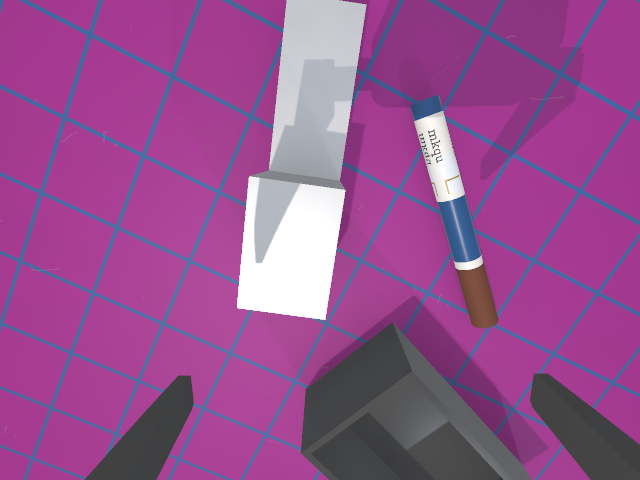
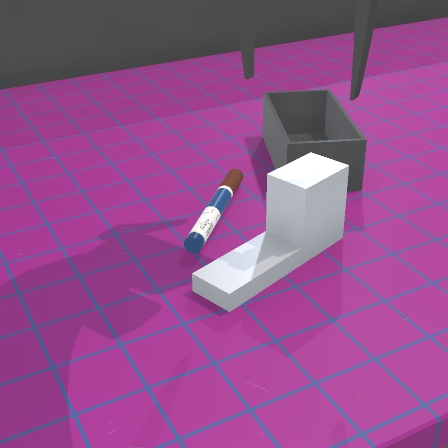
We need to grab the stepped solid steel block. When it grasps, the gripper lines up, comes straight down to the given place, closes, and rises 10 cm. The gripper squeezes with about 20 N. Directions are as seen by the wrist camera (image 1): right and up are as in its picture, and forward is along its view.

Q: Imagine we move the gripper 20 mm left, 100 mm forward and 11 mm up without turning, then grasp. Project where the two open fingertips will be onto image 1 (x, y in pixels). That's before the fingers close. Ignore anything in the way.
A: (220, 295) and (391, 293)

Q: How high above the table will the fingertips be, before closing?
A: 29 mm

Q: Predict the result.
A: It slips out as the fingers close.
